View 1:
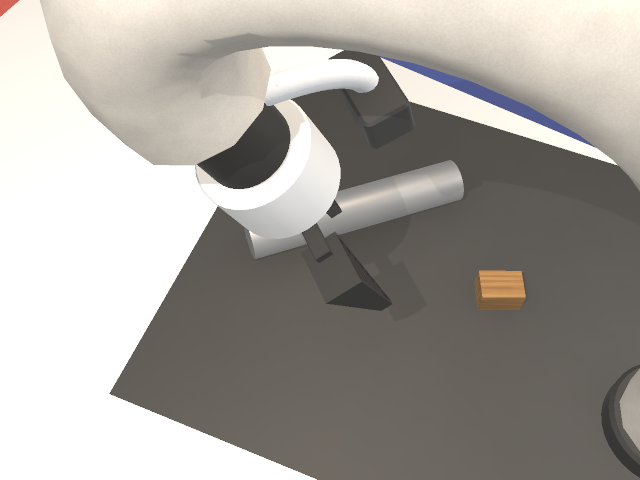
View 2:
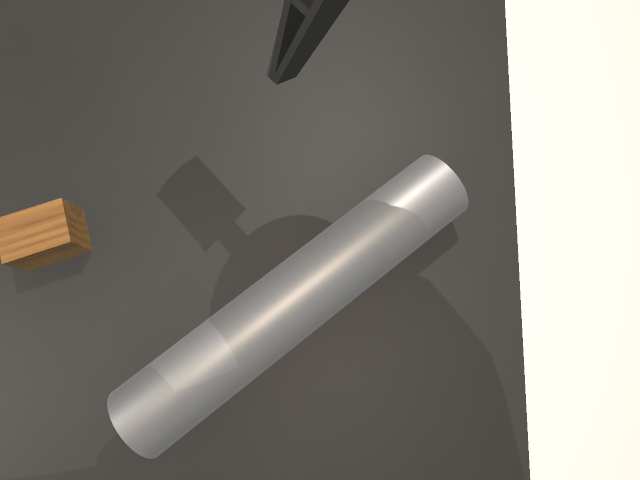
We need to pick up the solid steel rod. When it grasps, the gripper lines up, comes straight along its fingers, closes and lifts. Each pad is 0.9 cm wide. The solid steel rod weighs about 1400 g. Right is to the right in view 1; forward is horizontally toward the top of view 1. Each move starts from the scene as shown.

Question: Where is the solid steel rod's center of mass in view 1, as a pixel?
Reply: (354, 208)

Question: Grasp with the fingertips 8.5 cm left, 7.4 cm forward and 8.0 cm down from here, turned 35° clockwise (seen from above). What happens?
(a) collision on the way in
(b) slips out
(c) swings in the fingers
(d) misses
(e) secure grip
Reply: b

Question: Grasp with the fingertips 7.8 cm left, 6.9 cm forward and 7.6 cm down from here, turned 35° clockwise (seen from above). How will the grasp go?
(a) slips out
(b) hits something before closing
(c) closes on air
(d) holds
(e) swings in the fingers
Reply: a

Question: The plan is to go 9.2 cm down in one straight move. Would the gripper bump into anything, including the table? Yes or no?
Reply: No

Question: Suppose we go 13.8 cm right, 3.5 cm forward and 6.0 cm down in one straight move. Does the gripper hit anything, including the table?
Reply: No.
